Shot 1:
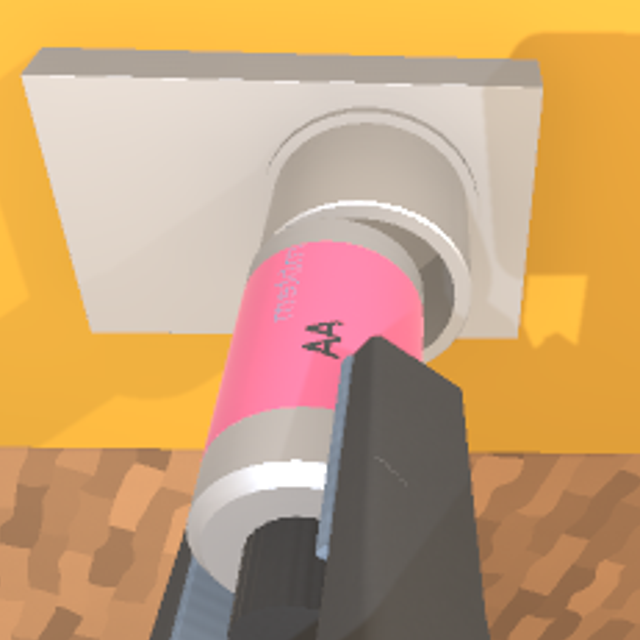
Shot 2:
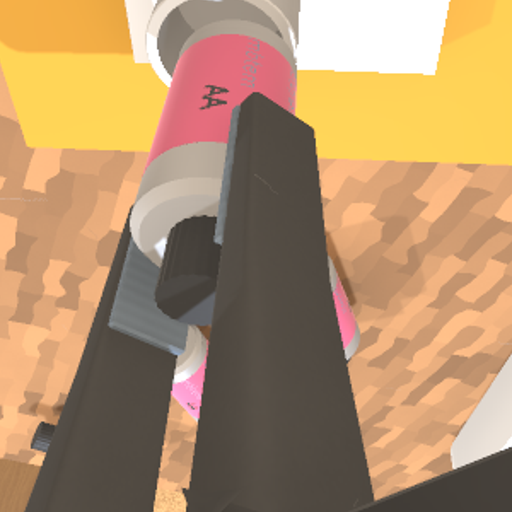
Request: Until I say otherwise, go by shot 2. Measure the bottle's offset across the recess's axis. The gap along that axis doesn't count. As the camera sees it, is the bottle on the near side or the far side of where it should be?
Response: the far side
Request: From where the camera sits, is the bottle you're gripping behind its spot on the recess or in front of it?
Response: Behind
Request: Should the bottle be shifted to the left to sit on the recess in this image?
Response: Yes
